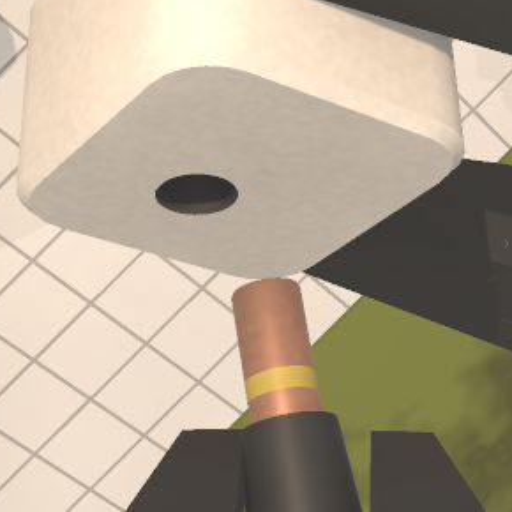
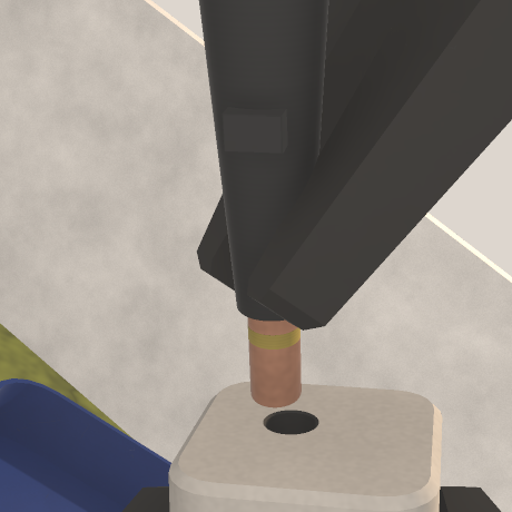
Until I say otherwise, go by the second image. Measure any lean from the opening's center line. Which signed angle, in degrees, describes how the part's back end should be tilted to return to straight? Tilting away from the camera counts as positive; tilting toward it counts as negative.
+9°
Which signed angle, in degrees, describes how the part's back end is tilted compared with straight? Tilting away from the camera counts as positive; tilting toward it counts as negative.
-9°
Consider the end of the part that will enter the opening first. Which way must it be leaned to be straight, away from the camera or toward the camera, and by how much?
Toward the camera, 9°
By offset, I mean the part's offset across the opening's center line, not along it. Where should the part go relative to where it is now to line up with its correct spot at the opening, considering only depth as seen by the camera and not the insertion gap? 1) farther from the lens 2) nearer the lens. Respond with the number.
1
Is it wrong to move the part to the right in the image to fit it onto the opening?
No
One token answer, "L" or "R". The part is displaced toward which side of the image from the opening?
L
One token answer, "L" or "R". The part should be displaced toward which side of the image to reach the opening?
R
